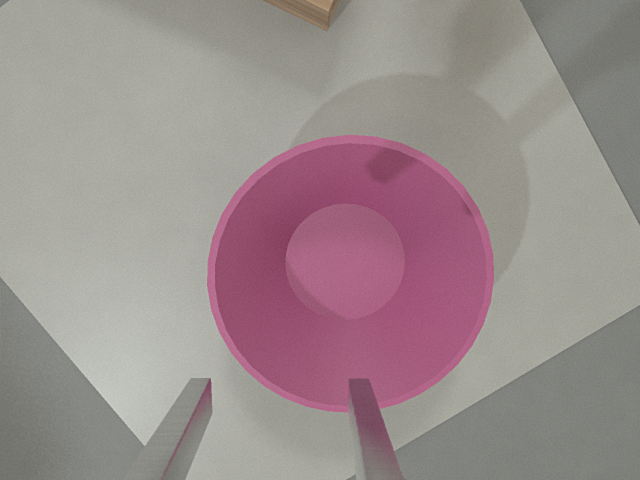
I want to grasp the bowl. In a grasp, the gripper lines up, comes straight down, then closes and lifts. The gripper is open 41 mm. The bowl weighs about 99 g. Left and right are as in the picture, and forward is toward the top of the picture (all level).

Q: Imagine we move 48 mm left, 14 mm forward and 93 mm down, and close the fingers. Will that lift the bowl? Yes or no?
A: No

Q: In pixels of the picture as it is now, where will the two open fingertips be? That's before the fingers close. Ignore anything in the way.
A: (160, 270) and (240, 271)

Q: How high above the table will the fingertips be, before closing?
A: 15 mm
